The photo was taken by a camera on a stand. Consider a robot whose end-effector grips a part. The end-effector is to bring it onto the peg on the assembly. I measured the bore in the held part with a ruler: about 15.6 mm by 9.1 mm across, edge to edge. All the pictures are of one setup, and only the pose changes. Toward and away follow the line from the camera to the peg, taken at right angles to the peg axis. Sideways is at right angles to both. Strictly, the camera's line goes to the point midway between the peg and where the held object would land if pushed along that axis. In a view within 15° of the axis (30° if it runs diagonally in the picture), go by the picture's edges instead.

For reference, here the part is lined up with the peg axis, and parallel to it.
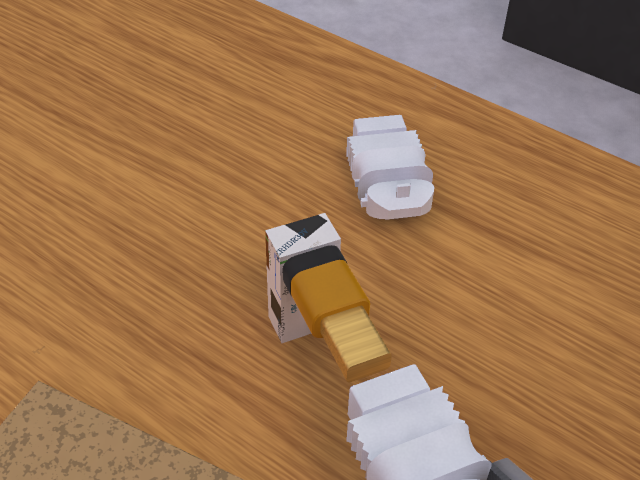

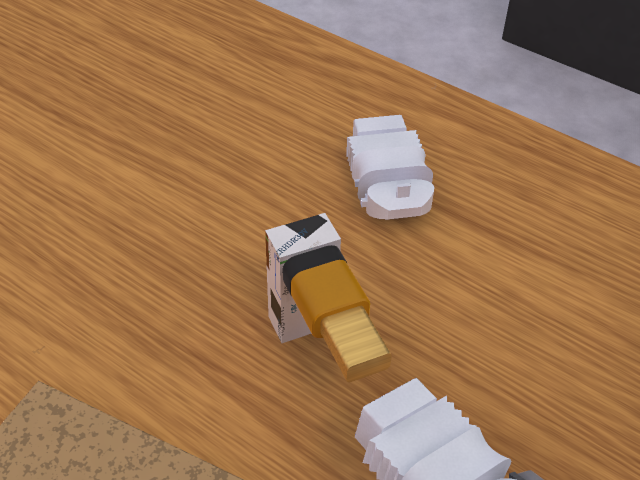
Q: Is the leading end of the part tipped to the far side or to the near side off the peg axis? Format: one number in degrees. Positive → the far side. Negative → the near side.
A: -5
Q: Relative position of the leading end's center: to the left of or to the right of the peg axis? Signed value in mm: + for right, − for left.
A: -1.6
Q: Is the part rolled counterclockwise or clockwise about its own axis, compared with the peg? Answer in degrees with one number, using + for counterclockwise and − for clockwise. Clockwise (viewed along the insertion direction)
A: -9
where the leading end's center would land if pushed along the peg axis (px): (368, 377)
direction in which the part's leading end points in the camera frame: [-0.60, -0.59, 0.54]

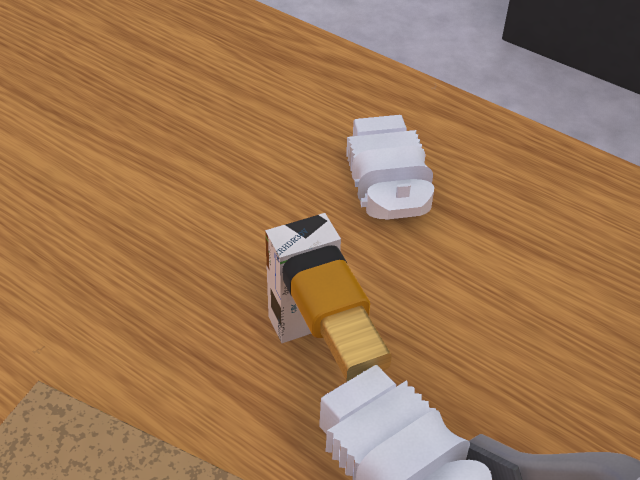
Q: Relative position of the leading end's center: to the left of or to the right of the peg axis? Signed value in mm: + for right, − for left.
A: -10.0
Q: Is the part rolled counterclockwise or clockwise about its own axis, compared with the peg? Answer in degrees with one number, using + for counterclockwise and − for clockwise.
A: -2
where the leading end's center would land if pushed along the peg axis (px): (343, 387)
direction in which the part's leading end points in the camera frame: [-0.60, -0.56, 0.57]

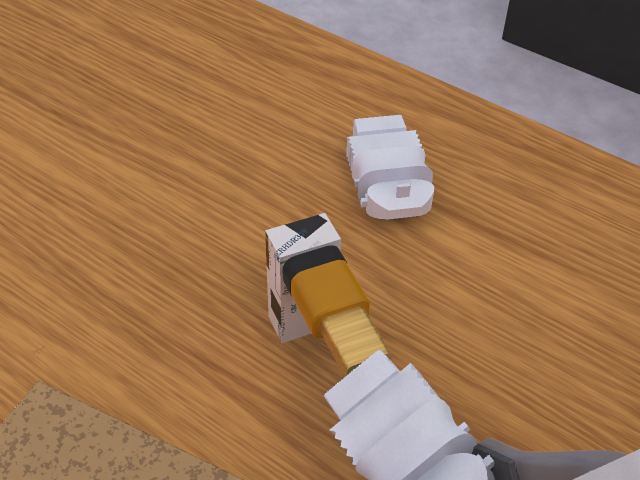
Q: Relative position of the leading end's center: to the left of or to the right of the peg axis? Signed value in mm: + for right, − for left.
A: -4.4
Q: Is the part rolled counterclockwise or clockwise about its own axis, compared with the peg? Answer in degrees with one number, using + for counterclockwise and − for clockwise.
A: +27
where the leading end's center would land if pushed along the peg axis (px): (355, 372)
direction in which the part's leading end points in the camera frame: [-0.50, -0.62, 0.60]

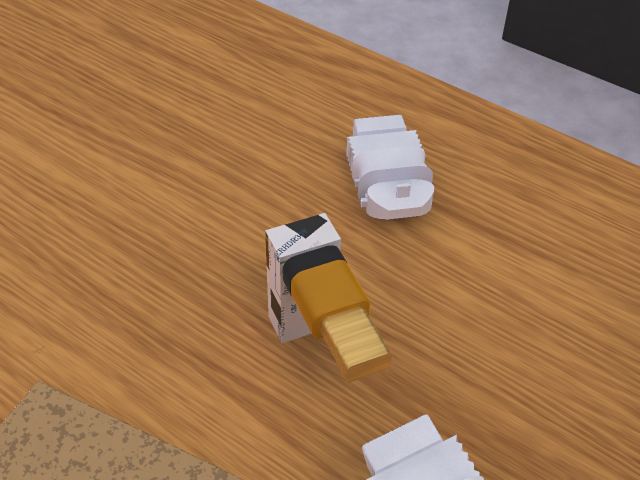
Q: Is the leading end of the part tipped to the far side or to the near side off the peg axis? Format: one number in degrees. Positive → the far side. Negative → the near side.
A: 0
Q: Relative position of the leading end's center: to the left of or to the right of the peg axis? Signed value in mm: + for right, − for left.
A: -3.5
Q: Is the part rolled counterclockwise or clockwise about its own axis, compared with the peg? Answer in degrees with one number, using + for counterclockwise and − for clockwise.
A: +12
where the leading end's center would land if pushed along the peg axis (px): (366, 385)
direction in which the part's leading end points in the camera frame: [-0.39, -0.67, 0.63]

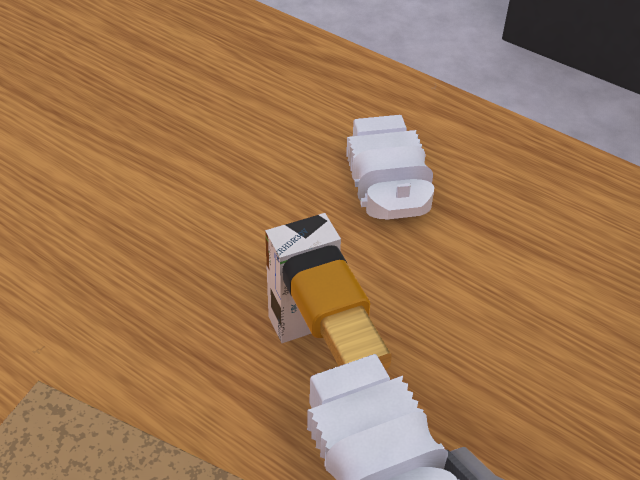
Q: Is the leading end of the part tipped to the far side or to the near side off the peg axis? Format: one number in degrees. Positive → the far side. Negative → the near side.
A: 0
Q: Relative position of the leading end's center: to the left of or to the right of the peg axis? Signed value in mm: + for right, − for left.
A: -8.9
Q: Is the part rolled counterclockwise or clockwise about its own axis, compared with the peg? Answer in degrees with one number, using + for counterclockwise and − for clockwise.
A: 0
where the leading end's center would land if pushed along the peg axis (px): (342, 378)
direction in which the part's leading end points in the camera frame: [-0.39, -0.68, 0.62]

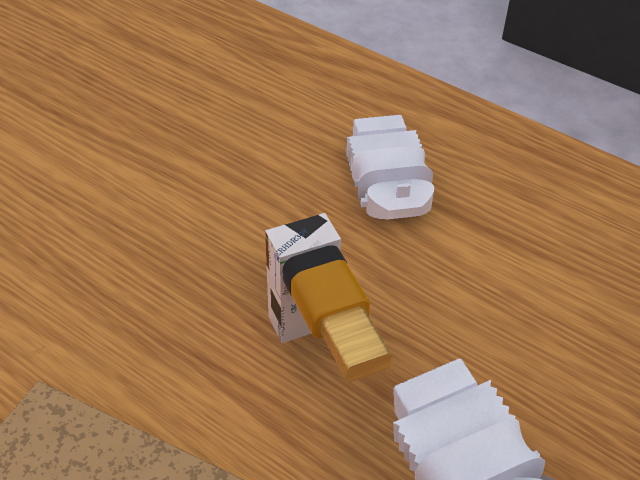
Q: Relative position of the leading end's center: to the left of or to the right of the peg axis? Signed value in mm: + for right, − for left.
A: +12.6
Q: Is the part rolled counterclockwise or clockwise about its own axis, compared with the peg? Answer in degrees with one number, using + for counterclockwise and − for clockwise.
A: +7
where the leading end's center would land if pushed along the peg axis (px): (400, 341)
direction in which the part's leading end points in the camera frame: [-0.39, -0.67, 0.63]

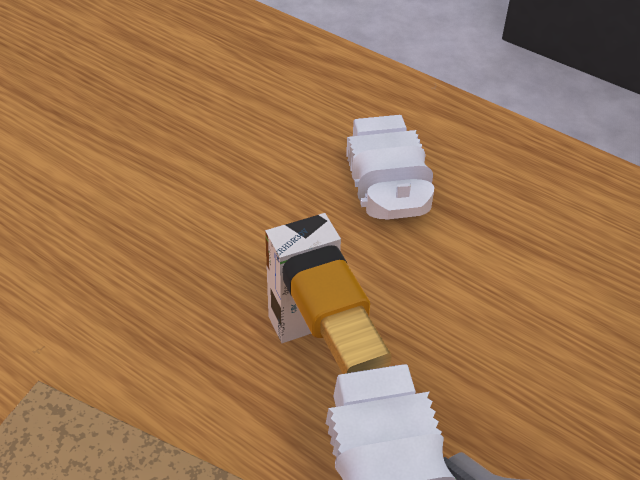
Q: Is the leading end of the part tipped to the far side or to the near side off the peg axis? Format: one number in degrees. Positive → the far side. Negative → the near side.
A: -4
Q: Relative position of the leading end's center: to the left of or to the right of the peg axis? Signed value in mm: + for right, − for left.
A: -1.7
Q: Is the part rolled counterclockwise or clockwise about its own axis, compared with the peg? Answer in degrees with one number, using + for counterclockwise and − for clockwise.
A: -1
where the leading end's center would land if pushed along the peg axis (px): (365, 372)
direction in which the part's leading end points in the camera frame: [-0.20, -0.81, 0.56]
